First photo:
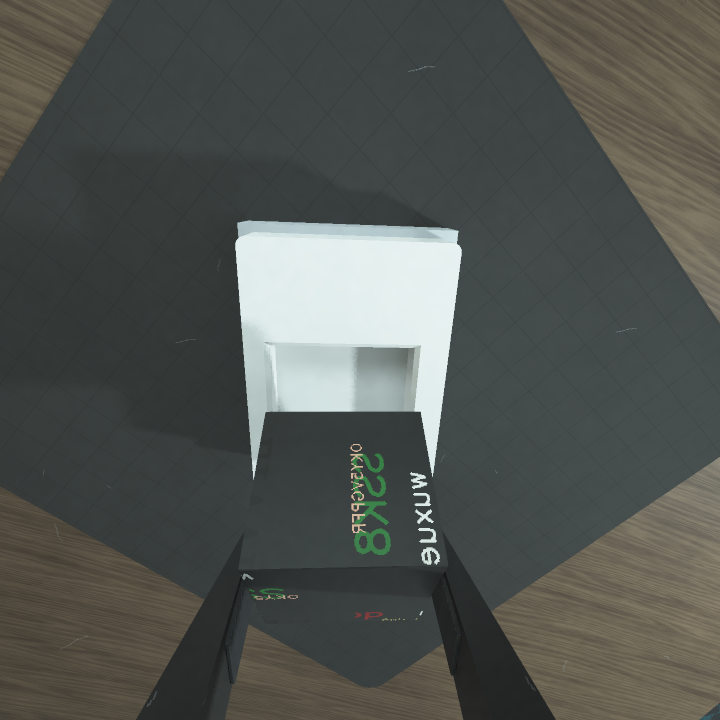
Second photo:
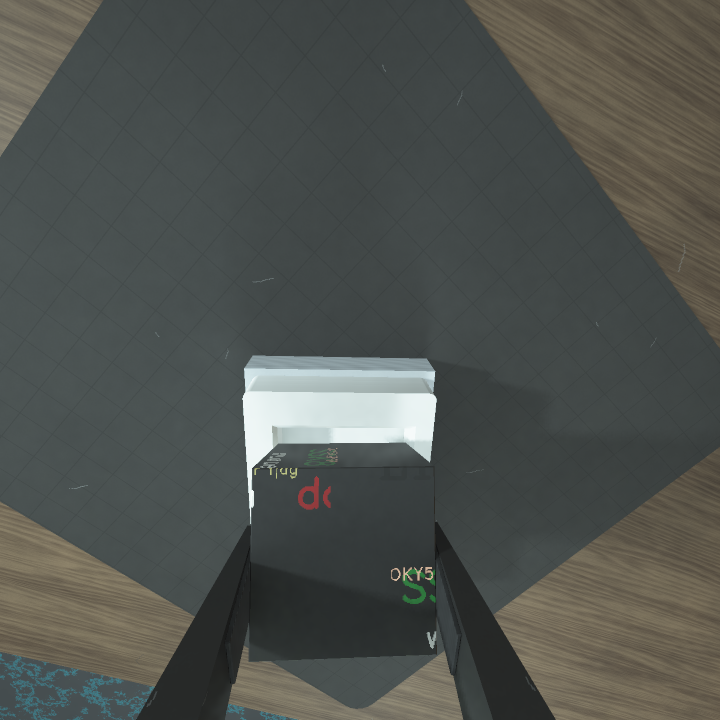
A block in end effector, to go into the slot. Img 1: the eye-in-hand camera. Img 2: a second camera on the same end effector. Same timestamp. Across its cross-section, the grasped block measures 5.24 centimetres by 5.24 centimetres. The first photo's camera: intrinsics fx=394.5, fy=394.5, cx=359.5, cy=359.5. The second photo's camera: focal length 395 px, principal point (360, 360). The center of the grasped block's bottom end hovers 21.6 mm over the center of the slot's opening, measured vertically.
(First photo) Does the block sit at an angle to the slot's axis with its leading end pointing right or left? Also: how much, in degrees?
0 degrees

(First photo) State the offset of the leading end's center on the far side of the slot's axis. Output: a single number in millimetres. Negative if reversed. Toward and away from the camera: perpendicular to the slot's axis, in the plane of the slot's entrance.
5.7

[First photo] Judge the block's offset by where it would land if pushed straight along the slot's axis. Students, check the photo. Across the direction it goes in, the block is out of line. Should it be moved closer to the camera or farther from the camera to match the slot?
Closer

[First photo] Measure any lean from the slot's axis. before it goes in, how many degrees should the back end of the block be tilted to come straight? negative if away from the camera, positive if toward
+22°

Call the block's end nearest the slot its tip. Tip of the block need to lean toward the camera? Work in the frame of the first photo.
No
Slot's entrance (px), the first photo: (341, 412)
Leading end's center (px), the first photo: (343, 453)
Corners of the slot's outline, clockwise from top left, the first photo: (268, 346), (415, 349), (404, 469), (275, 469)
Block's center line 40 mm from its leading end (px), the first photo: (343, 564)
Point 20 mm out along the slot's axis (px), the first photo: (341, 438)
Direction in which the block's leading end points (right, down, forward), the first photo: [-0.03, -0.70, 0.72]
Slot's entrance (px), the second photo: (343, 486)
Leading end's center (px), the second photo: (342, 508)
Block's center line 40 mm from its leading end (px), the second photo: (343, 548)
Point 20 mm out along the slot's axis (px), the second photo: (343, 516)
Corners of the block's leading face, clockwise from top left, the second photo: (278, 443), (405, 442), (406, 572), (276, 576)
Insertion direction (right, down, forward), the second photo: [-0.05, -0.32, 0.95]
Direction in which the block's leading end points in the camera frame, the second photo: [-0.05, 0.07, 1.00]
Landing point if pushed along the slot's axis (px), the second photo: (342, 476)
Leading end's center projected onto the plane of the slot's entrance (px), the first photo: (342, 424)
